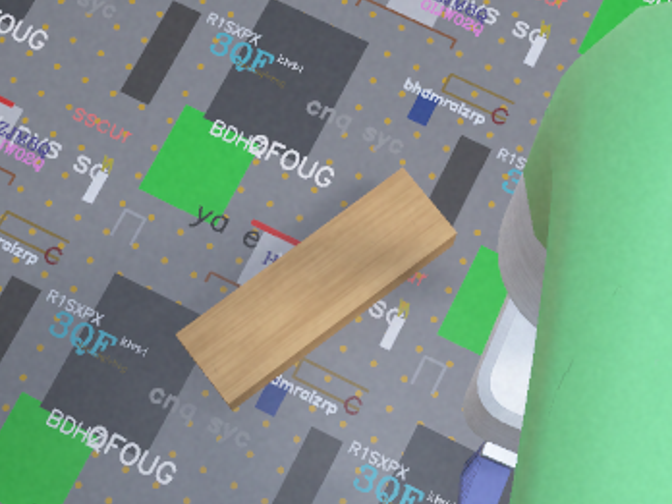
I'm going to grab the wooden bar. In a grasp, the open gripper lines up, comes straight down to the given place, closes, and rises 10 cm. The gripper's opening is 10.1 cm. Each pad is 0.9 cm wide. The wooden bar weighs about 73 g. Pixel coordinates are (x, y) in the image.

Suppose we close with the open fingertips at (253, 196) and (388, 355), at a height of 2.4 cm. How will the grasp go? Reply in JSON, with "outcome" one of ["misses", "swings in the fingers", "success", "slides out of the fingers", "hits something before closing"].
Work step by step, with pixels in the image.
Way in: clear.
Between the pads: nothing. They close 0.3 cm short of it.
Answer: {"outcome": "misses"}
